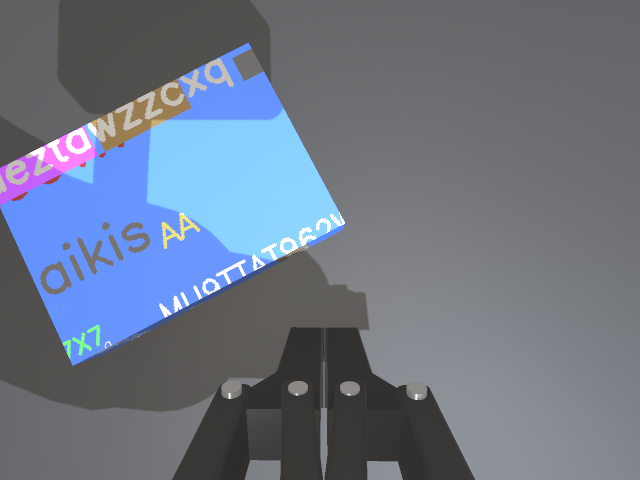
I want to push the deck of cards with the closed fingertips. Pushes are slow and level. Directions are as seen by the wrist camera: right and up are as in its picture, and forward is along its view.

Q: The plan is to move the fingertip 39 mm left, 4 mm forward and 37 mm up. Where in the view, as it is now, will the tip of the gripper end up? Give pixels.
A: (201, 229)

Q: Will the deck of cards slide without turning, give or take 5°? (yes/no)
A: yes

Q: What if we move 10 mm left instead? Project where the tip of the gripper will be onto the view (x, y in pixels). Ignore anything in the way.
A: (292, 347)

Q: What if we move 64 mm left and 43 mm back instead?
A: (18, 401)

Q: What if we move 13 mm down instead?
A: (324, 389)
